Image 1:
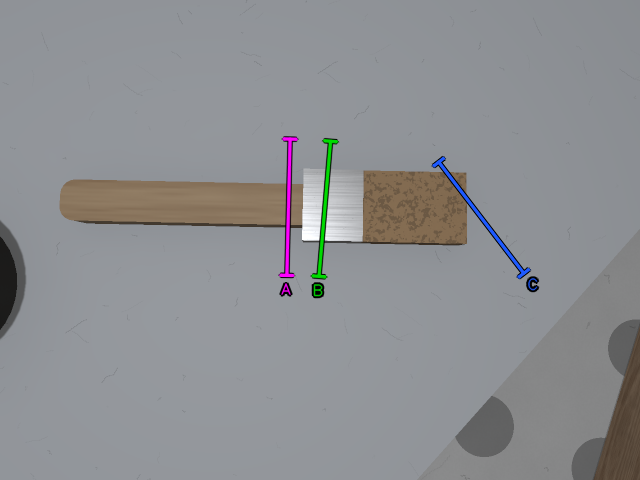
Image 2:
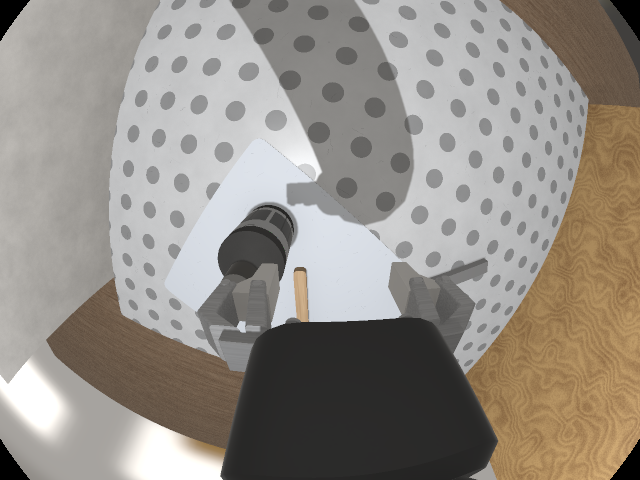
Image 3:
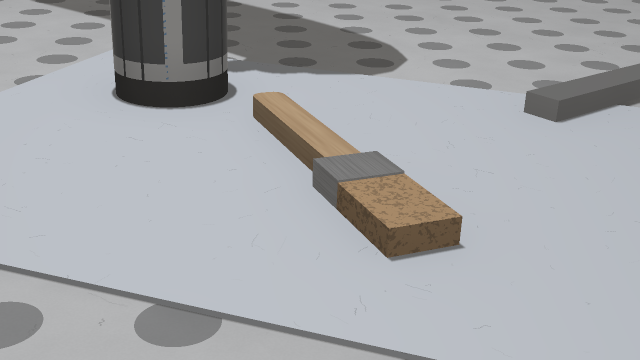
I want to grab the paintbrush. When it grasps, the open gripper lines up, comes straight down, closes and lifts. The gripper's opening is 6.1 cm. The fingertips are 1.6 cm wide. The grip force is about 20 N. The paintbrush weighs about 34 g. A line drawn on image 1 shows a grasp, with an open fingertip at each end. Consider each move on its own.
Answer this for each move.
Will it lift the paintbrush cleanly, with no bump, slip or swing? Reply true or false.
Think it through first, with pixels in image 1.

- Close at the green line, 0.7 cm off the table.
Open fingertips: (319, 276) and (330, 141)
Way in: clear.
The fingers overlap it by 0.6 cm from their tips.
Width at the pads: 3.1 cm
Once gripped, the pads press on it head-on.
Weight: about 34 g
Center of mass: (289, 206), 1.5 cm horizontally from the middle of where it's gripped
The pads can hold that.
Answer: true

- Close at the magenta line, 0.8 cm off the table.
Open fingertips: (286, 275) and (290, 139)
Way in: clear.
The fingers overlap it by 0.5 cm from their tips.
Width at the pads: 3.0 cm
Once gripped, the pads press on it head-on.
Weight: about 34 g
Center of mass: (289, 206), 0.2 cm horizontally from the middle of where it's gripped
The pads can hold that.
Answer: true
